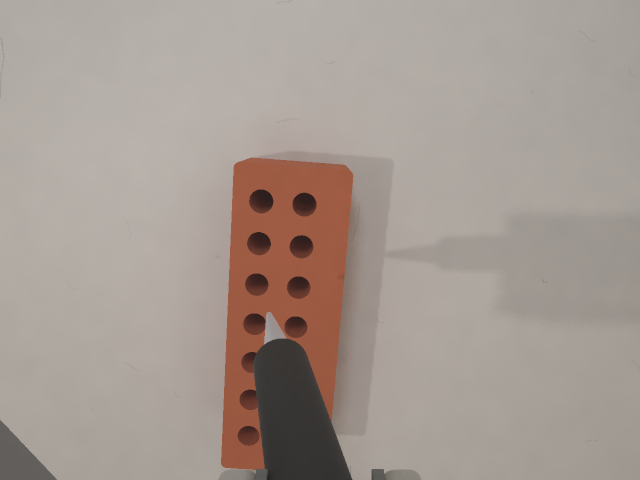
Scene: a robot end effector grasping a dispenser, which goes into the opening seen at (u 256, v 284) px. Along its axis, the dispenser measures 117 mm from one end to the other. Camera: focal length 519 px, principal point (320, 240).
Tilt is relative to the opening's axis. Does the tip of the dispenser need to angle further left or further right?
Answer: Further right

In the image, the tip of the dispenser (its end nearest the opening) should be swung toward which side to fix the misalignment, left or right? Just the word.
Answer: right

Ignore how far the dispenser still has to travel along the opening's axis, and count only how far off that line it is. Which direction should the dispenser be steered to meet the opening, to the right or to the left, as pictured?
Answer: It should be steered to the left.

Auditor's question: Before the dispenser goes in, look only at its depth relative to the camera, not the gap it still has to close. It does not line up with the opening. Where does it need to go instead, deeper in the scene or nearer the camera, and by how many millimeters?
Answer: Deeper in the scene, 6.5 mm

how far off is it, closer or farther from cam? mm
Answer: closer, 6.5 mm

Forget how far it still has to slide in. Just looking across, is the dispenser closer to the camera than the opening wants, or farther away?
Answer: closer
